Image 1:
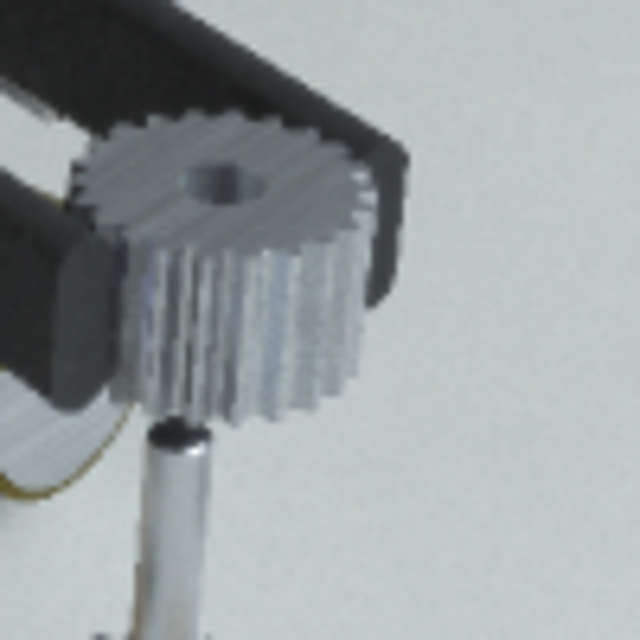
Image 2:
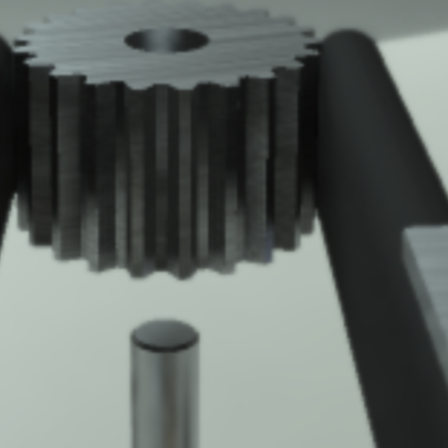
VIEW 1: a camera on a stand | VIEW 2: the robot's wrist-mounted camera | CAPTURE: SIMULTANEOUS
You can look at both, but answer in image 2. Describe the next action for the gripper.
Move the held gear 3.1 mm to the near side. Then slide it straight on.
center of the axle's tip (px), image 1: (180, 432)
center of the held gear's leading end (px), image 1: (208, 348)
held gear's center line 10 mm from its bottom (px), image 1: (215, 252)
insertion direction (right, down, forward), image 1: [0.01, 0.84, 0.54]
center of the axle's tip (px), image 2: (165, 332)
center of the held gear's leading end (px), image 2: (166, 215)
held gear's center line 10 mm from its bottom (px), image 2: (166, 114)
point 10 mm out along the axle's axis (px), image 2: (165, 236)
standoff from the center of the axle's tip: 10.8 mm
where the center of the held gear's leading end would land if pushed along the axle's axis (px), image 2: (166, 317)
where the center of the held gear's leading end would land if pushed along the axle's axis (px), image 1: (199, 448)
